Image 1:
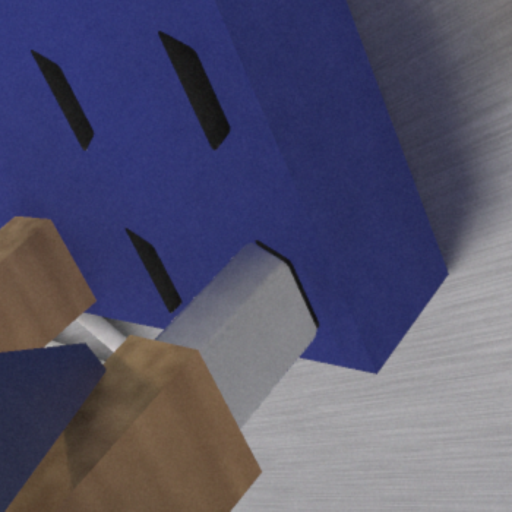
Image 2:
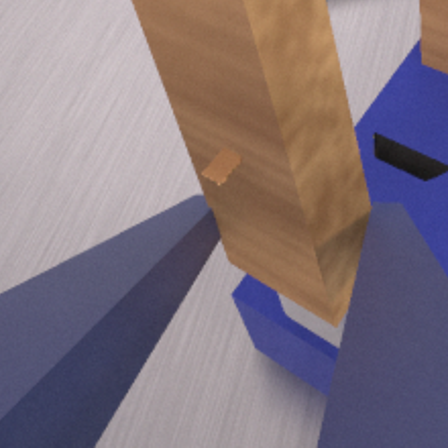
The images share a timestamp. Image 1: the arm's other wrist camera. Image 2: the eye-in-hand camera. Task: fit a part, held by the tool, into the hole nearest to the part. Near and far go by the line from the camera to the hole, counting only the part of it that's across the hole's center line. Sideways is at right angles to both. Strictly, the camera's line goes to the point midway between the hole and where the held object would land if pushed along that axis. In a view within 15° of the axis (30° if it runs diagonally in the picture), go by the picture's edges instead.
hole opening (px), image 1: (291, 291)
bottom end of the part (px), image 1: (288, 296)
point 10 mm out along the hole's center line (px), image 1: (256, 332)
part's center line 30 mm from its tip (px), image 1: (161, 442)
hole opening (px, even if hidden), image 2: (323, 285)
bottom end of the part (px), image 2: (322, 319)
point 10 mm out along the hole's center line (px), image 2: (317, 260)
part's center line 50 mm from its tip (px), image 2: (276, 162)
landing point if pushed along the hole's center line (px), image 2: (328, 336)
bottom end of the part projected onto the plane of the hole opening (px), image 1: (315, 265)

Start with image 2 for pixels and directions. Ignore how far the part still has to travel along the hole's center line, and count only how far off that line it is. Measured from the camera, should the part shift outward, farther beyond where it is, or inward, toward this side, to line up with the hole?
Outward

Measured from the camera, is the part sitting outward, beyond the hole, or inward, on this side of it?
Inward
